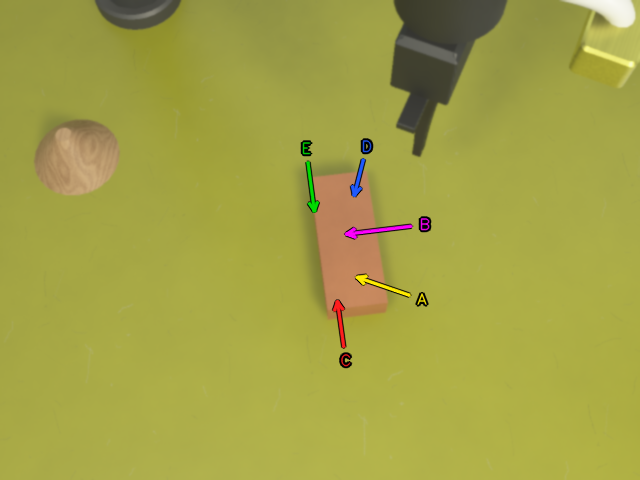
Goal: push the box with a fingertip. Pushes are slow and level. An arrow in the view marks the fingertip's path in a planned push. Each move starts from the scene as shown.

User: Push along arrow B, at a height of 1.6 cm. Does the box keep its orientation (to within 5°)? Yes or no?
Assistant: No

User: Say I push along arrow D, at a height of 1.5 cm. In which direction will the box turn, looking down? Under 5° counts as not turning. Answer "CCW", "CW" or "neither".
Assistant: neither

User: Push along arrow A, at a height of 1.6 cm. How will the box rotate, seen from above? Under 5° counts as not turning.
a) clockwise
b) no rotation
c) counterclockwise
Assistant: a
